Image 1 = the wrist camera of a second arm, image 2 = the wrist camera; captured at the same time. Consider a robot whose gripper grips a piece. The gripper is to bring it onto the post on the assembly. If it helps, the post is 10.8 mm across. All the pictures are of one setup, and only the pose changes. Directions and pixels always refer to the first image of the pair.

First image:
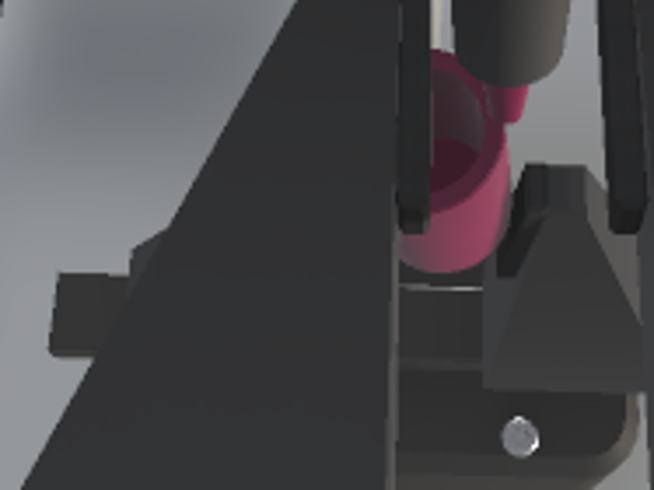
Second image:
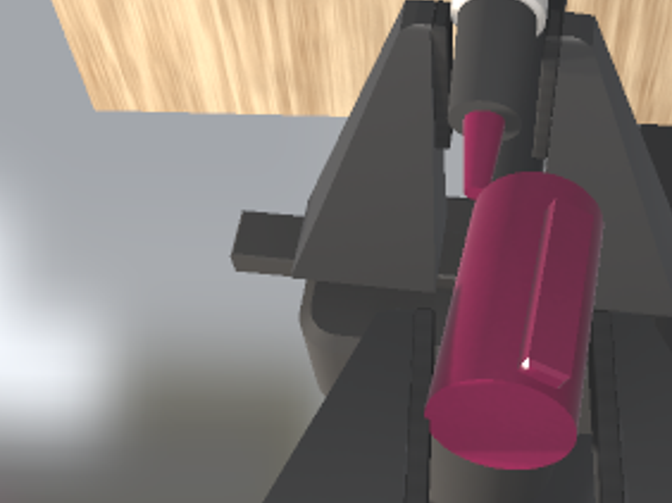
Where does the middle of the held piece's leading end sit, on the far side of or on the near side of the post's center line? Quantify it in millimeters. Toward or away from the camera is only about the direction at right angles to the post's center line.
0.2 mm to the near side
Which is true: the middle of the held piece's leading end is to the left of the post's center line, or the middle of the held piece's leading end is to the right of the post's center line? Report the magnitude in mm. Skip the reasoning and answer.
8.1 mm left
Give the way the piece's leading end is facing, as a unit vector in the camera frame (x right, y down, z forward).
[-0.06, -0.35, -0.93]

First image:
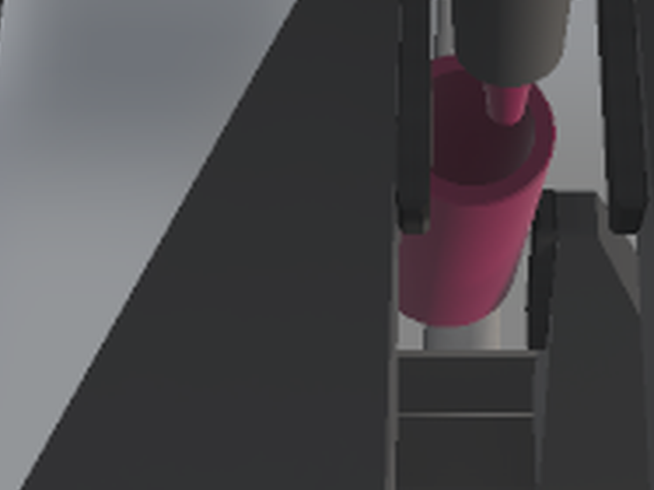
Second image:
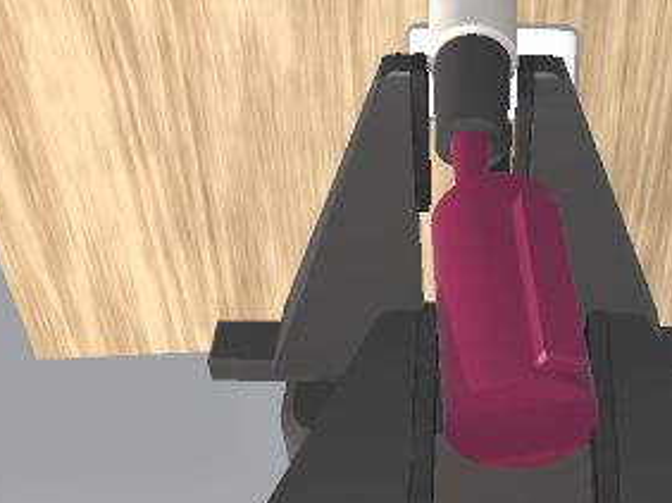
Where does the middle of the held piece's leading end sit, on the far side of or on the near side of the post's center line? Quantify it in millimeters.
0.1 mm to the far side
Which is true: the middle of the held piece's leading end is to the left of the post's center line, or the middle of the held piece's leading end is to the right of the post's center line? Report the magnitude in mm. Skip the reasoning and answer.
3.3 mm left
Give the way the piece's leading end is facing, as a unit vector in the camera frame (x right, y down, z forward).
[0.08, -0.55, -0.83]

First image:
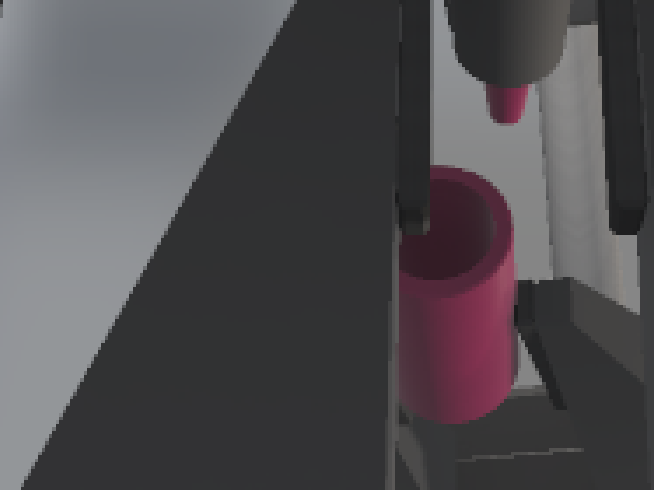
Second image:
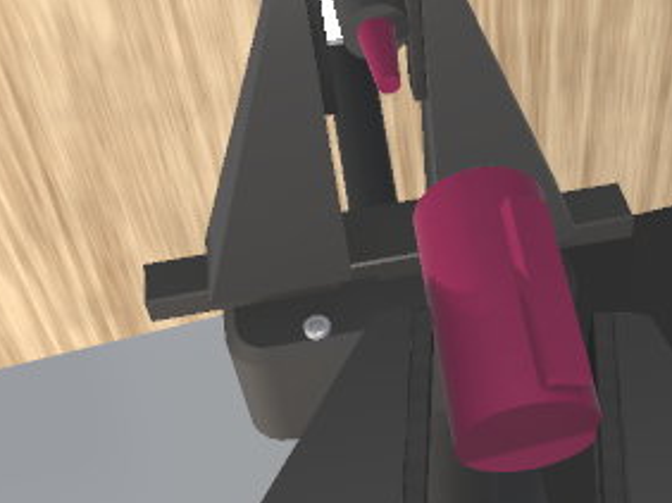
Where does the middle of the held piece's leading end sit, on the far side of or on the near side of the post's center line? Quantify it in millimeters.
2.4 mm to the far side
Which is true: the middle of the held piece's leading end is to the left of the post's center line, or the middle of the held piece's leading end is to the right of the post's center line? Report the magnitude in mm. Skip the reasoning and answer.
6.7 mm left
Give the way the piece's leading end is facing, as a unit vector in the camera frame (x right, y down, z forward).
[-0.05, -0.64, -0.77]

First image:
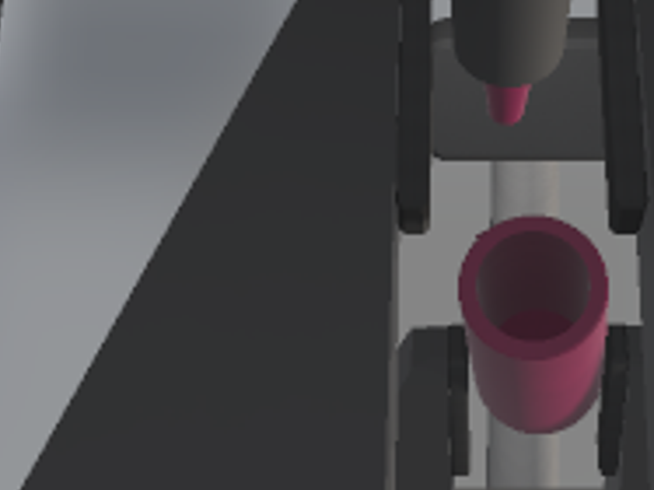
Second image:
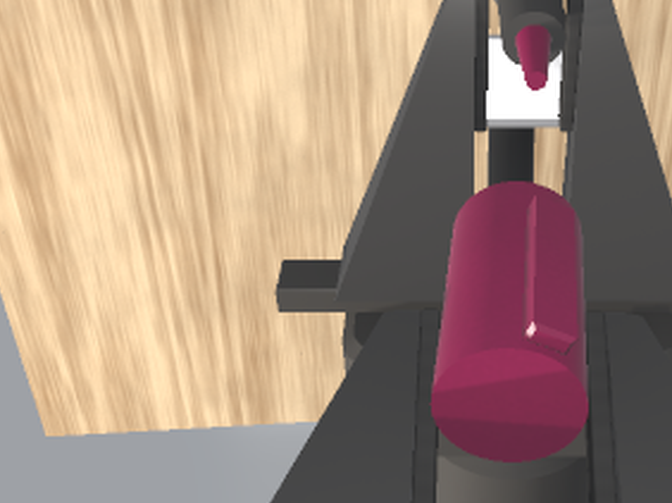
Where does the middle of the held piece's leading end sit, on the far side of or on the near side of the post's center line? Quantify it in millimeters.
1.0 mm to the near side
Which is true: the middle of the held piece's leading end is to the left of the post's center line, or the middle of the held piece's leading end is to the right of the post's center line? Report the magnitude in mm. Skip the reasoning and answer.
3.8 mm right
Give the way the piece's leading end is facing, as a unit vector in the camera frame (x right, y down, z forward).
[-0.06, -0.51, -0.86]

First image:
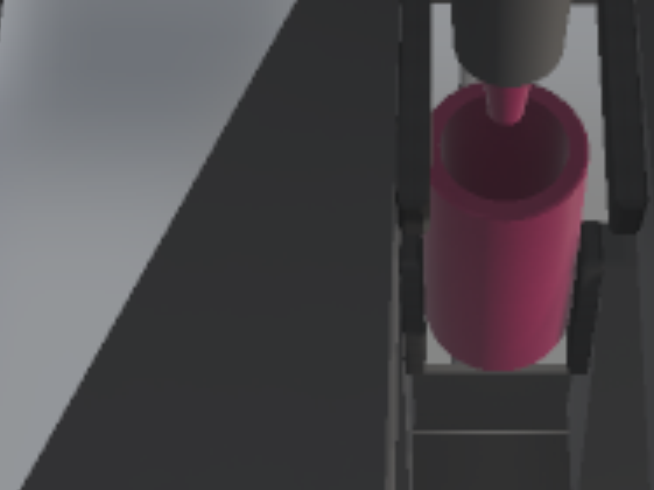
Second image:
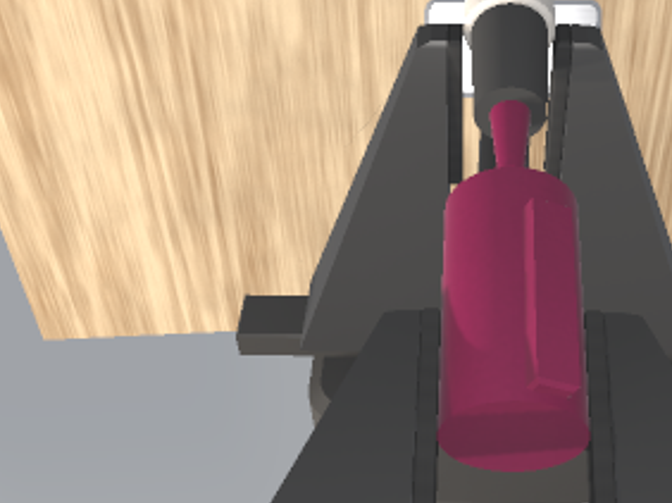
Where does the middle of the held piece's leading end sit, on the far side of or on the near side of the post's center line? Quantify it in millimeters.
0.0 mm
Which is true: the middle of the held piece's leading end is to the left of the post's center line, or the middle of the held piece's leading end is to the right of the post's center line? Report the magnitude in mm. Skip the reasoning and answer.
0.0 mm
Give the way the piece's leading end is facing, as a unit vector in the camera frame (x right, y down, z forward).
[0.00, -0.64, -0.76]

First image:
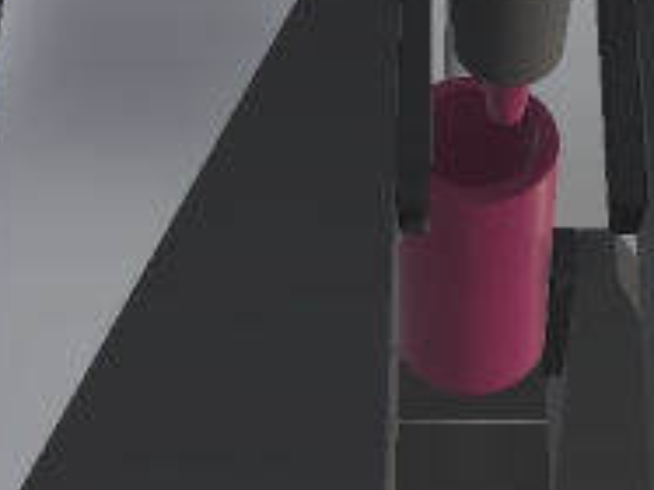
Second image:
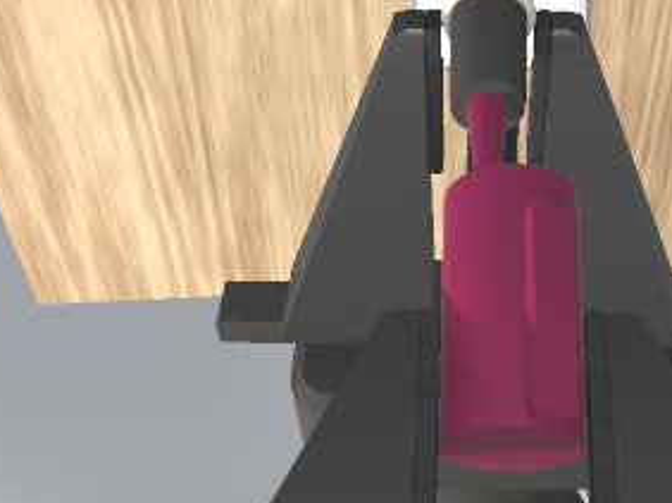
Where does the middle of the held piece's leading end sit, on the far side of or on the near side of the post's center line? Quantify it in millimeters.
0.0 mm
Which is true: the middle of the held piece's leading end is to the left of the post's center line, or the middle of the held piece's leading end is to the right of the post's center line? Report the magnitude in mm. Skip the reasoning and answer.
2.9 mm left
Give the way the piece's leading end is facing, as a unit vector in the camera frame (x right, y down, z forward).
[0.00, -0.74, -0.68]
